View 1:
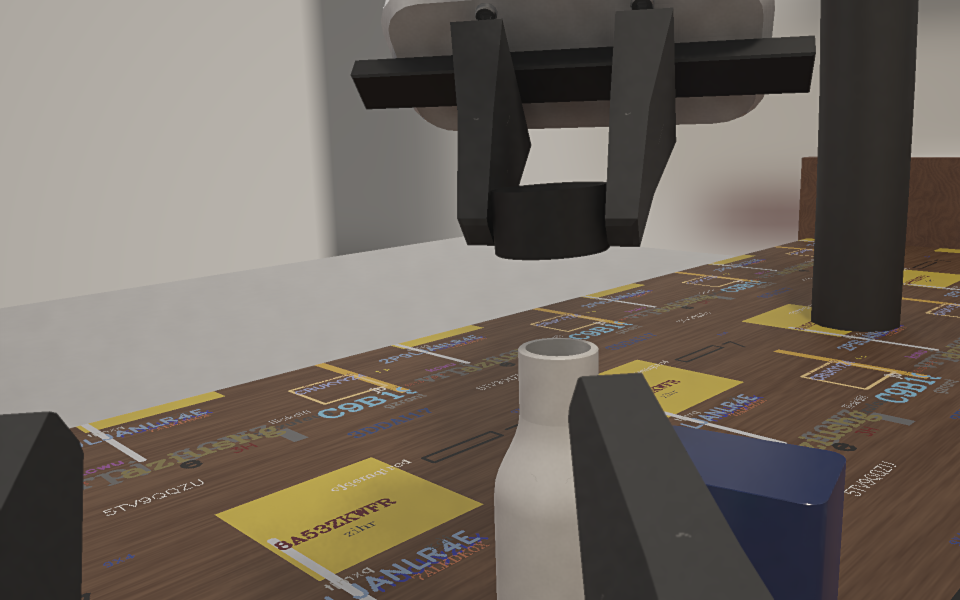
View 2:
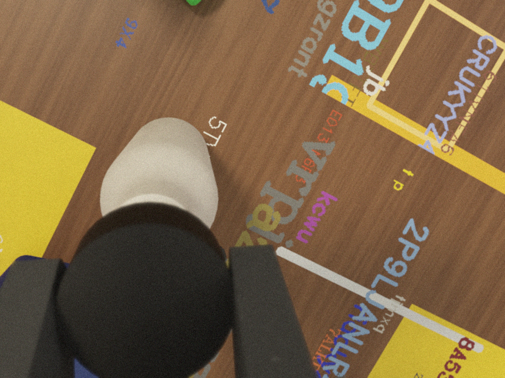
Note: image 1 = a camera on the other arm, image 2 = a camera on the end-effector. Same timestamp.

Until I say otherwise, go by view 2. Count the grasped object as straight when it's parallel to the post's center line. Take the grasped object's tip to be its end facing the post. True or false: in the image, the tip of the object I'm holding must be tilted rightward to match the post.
True
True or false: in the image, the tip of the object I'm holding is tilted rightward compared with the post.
False
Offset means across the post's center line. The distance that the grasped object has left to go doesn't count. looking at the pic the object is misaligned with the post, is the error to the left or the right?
to the right
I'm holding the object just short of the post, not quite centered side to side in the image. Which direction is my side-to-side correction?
Leftward.
